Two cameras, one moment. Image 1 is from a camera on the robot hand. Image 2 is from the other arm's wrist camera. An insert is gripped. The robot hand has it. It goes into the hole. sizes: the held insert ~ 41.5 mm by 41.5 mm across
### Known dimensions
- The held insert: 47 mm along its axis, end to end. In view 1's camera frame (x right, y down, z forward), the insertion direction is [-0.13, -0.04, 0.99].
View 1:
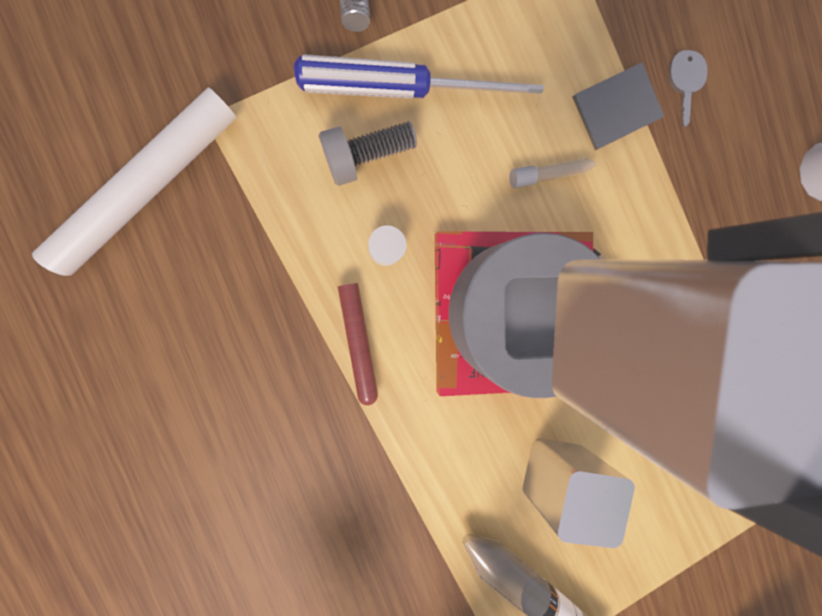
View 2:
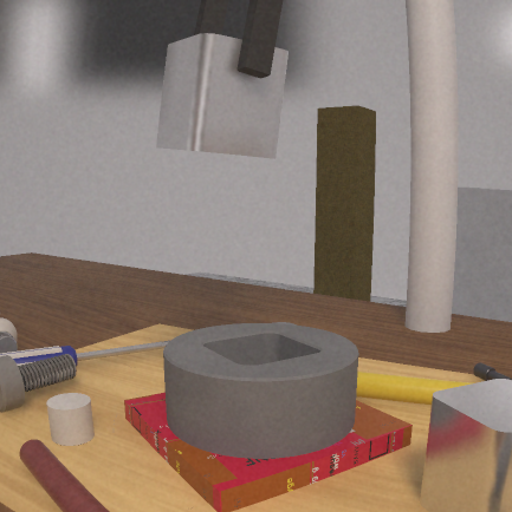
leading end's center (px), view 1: x=619, y=330
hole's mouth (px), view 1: x=544, y=317
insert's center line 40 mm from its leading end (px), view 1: x=777, y=374
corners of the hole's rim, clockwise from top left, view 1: x=506, y=277, x=581, y=276, x=581, y=355, x=506, y=358
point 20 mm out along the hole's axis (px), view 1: x=564, y=320
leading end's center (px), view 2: x=214, y=152
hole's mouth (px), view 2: x=260, y=346
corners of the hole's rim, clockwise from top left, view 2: x=198, y=341, x=273, y=330, x=326, y=350, x=245, y=366
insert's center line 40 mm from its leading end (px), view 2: x=224, y=62
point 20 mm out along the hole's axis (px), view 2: x=261, y=304
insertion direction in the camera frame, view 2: [-0.02, 0.98, 0.18]
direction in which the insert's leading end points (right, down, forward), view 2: [-0.12, 0.96, 0.24]
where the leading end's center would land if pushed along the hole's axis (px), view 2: x=214, y=352
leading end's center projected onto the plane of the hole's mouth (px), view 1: x=504, y=312
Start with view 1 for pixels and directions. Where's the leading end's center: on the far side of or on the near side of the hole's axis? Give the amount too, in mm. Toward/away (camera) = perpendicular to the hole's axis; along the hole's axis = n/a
near side, 23.2 mm
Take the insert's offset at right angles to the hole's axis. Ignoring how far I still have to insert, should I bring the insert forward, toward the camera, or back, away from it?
I should bring it back.
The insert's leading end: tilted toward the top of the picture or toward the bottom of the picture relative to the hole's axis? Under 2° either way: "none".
up
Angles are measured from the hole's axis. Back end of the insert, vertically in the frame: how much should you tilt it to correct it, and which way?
6°, up
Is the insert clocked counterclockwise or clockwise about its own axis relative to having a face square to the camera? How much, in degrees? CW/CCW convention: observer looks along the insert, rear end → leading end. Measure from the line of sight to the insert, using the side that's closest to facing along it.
counterclockwise, 16°
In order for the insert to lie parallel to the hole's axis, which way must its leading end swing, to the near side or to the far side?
far side
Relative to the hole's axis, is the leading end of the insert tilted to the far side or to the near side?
near side
